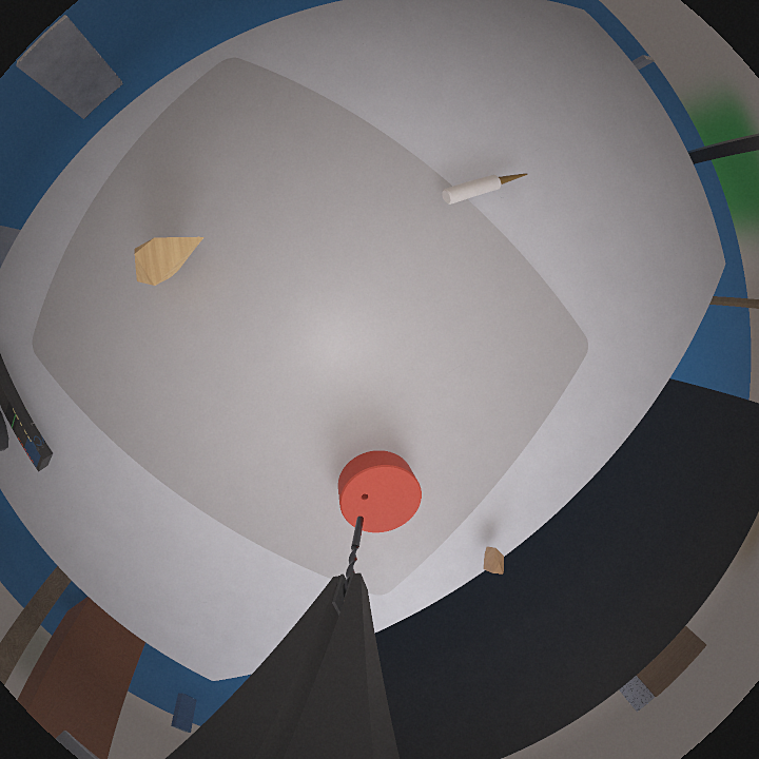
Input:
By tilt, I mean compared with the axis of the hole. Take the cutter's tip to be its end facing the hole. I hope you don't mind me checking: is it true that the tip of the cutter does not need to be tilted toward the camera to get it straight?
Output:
No
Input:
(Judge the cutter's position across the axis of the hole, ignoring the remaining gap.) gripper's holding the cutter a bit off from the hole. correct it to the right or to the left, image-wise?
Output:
to the right
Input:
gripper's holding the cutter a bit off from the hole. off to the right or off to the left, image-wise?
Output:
to the left
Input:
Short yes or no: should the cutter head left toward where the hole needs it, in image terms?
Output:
No
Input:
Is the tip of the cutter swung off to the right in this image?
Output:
Yes.
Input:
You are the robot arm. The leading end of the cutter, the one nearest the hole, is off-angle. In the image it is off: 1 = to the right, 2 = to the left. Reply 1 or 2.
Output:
1
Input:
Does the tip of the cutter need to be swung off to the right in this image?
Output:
No.
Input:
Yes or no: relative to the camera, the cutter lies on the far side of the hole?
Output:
No
